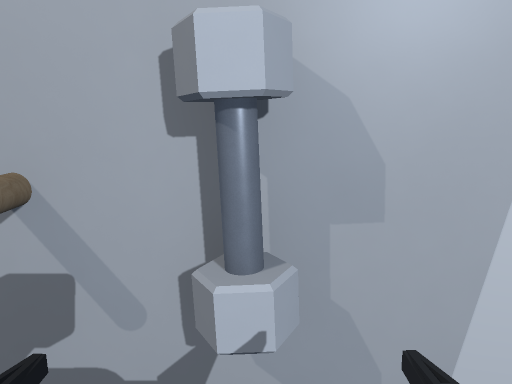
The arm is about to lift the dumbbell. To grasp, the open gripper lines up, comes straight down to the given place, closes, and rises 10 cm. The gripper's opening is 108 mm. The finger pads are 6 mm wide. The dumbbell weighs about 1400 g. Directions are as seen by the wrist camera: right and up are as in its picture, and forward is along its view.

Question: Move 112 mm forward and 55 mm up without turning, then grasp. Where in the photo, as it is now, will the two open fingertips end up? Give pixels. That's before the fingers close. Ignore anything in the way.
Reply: [149, 186] and [330, 184]

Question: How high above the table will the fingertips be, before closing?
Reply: 25 mm

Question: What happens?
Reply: It's held firmly, and lifts cleanly.

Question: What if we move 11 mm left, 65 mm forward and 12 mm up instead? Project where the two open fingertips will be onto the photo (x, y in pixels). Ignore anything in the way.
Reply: [98, 275] and [325, 273]

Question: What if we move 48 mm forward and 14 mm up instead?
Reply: [107, 282] and [359, 279]

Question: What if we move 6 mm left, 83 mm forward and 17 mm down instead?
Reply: [121, 325] and [329, 323]

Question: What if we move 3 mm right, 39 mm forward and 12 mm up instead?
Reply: [105, 290] and [372, 287]

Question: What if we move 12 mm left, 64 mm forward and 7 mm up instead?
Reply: [96, 287] and [325, 285]
